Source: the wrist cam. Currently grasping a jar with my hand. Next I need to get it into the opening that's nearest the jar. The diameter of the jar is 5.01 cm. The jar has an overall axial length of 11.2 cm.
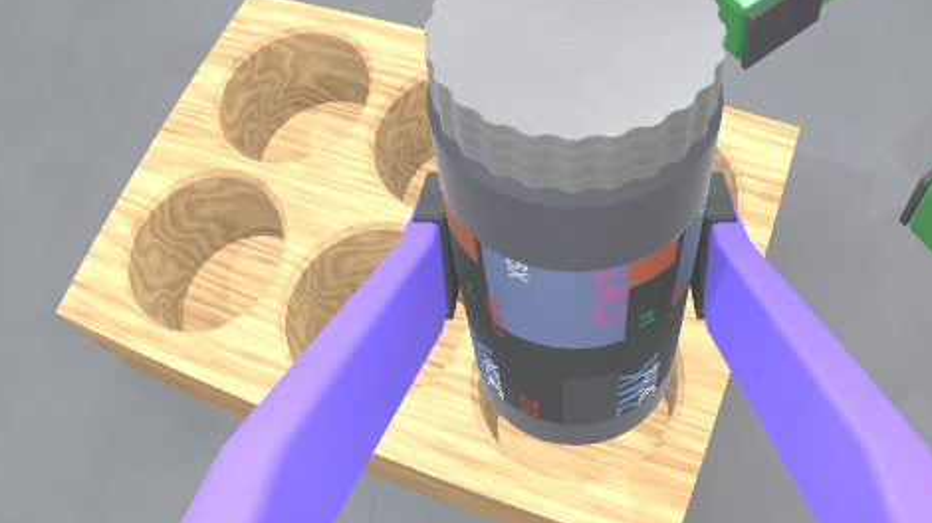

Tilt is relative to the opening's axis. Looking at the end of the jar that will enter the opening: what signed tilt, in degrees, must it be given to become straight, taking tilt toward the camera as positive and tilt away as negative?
-7.5°
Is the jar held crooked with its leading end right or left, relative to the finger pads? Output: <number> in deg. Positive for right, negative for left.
0.0
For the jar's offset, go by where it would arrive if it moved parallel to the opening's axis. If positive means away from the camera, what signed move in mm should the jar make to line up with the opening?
-2.8 mm
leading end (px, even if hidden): (575,358)
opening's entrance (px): (577,380)
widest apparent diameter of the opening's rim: 201 px
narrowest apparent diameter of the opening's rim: 189 px
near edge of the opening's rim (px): (591,477)
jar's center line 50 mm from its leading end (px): (575,248)
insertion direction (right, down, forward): [0.05, 0.45, 0.89]
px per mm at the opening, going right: 3.8
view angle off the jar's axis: 27.2°
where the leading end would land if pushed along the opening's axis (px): (576,370)
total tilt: 8.3°
